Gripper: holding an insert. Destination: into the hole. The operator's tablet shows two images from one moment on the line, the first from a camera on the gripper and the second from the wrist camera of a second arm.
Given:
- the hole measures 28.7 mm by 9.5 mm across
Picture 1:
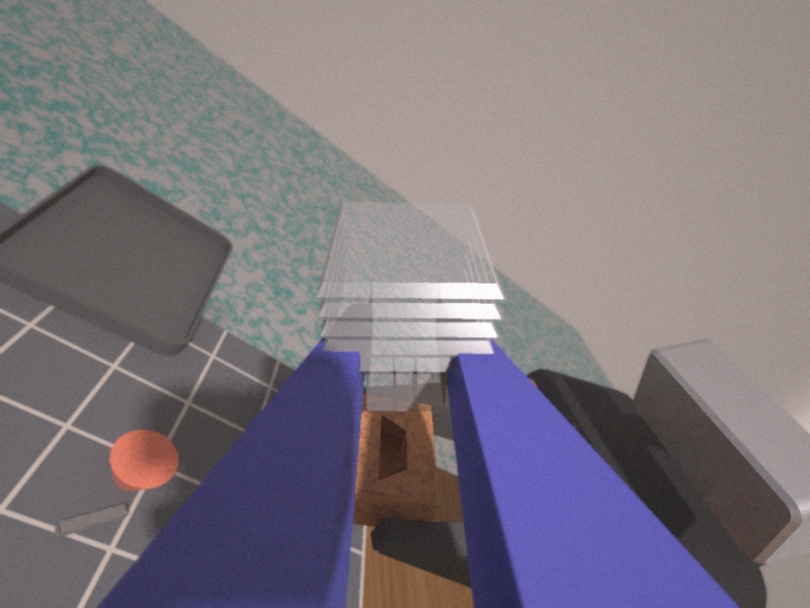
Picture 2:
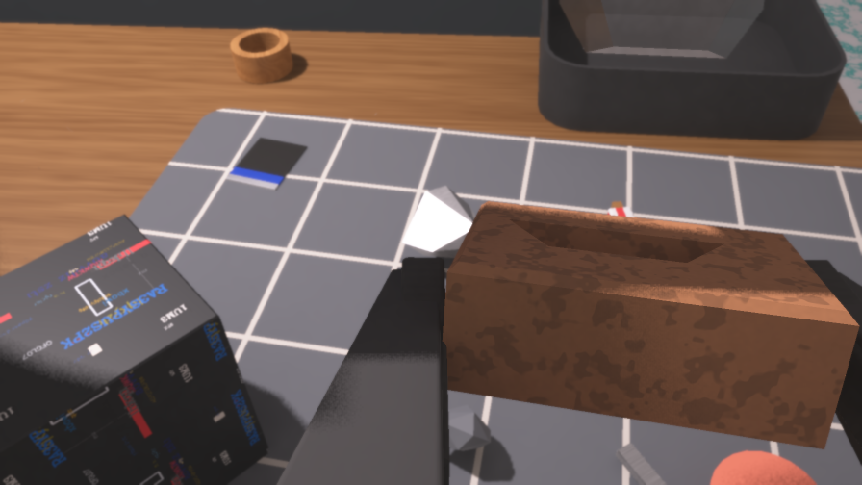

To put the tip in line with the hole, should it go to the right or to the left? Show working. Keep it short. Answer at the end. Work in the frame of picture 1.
Tip at [404, 391], hole at [393, 447]
Gap along the axis ≈ 23.9 mm
Pushed straight in, it lands at [387, 442]
Its miss has a component of 7.5 px to the left
Scale that way ≈ 2.92 px/mm
Offset = 7.5 / 2.92 = 2.6 mm
Answer: right
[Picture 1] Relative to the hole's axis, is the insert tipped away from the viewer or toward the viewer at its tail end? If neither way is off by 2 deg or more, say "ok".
toward
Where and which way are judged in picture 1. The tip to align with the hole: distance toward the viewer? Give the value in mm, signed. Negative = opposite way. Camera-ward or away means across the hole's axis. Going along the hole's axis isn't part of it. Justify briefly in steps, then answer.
Picture 1: tip at [404, 391], hole at [393, 447]
Picture 2: tip at [657, 52], hole at [615, 242]
Let g be the gap along the axis, d the offset away from picture 1's camera, and s the offset to the right in picture 1
s ≈ -2.6 mm
In picture 1 it looks 17.0 mm out along the axis: 0.68 g + 0.74 d + 0.01 s = 17.0
In picture 2 it looks 23.5 mm out along the axis: 0.95 g - 0.05 d - 0.3 s = 23.5
Solving: g = 24.0 mm, d = 1.0 mm
Answer: 1.0
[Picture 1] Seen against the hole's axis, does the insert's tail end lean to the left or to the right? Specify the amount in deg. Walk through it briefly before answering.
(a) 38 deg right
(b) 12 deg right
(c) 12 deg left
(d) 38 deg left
Tip at [404, 391]
50 mm back along its center line: [407, 251]
If it were straight, that would be at [449, 253]
The difference has a component of 39.8 px to the left
At about 3.82 px/mm, that's 39.8 / 3.82 = 10.4 mm
Its tail end leans asin(10.4 / 50) = 12° that way, so its tip points to the right
Answer: c
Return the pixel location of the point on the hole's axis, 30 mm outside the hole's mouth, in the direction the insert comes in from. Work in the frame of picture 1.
[415, 382]
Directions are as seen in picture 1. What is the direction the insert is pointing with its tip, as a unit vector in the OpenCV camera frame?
[-0.02, 0.83, 0.56]
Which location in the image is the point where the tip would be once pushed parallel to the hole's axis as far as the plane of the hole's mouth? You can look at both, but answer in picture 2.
[627, 238]
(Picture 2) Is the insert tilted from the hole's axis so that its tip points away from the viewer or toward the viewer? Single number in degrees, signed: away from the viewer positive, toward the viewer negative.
-13
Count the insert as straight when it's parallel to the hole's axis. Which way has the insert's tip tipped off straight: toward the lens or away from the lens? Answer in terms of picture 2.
Toward the lens, by 13°.
